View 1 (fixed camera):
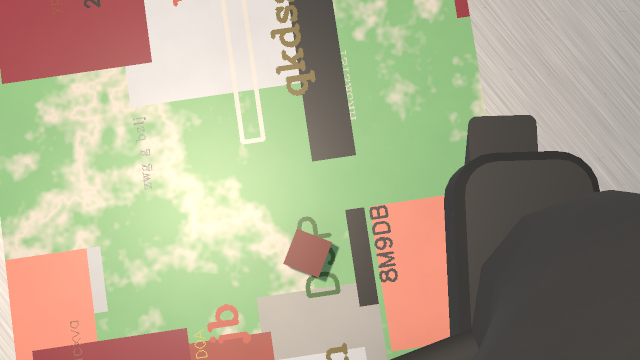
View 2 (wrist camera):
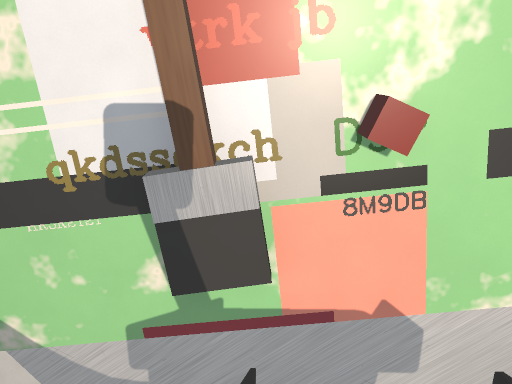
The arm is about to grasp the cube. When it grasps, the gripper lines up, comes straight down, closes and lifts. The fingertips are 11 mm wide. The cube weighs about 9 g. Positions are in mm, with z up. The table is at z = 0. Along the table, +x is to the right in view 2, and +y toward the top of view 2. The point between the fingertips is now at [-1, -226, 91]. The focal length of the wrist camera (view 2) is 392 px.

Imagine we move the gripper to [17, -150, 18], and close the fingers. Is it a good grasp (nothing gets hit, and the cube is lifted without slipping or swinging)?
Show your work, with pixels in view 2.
Open fingertips: [295, 139] and [471, 139]
Their height above the table: 18 mm
Way in: clear.
The fingers overlap it by 4 mm from their tips.
Width at the pads: 25 mm
Once gripped, the pads press on it about 10° from head-on.
Weight: about 9 g
Center of mass: [391, 124], 6 mm horizontally from the middle of where it's gripped
The pads can hold that.
Answer: Yes.

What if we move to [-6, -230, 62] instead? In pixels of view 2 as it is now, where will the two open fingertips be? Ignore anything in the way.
[245, 335] and [441, 337]
